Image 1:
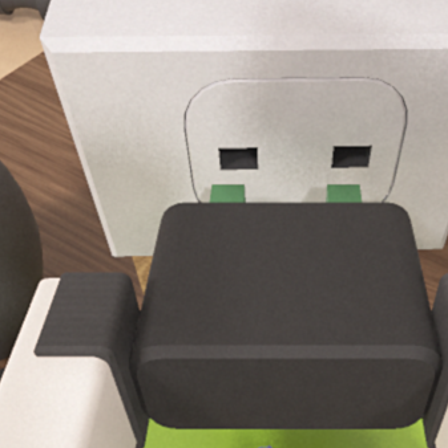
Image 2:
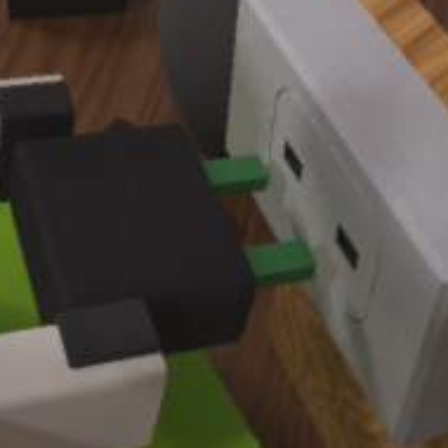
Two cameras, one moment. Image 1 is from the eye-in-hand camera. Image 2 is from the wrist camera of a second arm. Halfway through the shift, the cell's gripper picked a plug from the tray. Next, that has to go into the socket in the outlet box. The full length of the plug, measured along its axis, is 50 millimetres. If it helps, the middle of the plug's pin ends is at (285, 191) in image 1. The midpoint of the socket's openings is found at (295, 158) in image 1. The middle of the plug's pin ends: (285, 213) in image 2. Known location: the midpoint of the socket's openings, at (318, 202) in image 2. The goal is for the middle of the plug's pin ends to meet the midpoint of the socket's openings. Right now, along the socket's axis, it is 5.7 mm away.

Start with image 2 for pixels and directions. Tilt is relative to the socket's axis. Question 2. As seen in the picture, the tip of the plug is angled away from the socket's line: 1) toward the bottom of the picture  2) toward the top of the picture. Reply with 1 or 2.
1
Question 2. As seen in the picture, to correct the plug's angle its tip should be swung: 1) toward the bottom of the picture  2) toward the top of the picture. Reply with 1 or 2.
2
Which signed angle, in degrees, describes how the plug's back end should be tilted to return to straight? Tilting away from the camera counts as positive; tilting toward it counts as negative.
+5°
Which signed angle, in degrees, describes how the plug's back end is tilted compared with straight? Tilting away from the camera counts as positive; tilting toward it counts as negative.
-5°
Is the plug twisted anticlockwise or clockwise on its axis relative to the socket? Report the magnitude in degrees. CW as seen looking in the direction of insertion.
Anticlockwise, 1 degree
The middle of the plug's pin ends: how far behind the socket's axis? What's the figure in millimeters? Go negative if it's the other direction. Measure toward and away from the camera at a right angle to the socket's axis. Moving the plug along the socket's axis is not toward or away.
+4
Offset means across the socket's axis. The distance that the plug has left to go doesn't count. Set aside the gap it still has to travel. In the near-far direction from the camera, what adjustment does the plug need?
Move it nearer the camera.
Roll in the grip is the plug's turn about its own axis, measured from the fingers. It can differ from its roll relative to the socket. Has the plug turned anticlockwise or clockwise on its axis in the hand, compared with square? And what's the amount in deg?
0 degrees
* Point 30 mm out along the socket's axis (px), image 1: (305, 275)
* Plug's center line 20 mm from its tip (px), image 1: (285, 258)
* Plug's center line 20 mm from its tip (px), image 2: (189, 228)
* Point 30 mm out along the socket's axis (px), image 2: (173, 245)
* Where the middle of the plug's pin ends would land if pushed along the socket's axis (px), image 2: (311, 205)
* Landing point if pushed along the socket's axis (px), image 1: (284, 171)
